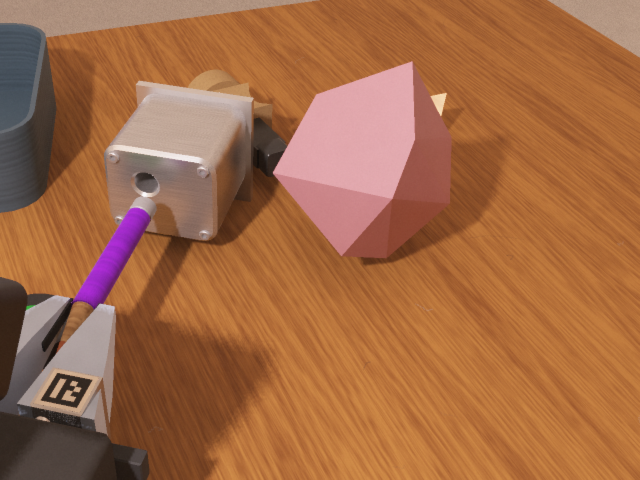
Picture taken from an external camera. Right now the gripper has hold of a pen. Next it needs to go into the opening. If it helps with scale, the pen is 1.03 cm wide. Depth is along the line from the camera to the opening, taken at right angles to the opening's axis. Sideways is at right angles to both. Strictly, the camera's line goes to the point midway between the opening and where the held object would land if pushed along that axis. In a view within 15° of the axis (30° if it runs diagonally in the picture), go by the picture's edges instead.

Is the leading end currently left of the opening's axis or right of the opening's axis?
Right
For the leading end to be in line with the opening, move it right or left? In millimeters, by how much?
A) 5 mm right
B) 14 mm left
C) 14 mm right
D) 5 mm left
D
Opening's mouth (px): (145, 184)
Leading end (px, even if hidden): (146, 205)
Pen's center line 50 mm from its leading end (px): (103, 277)
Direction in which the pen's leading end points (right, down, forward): [0.18, -0.60, 0.78]
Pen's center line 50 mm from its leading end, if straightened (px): (101, 276)
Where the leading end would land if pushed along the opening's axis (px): (155, 190)
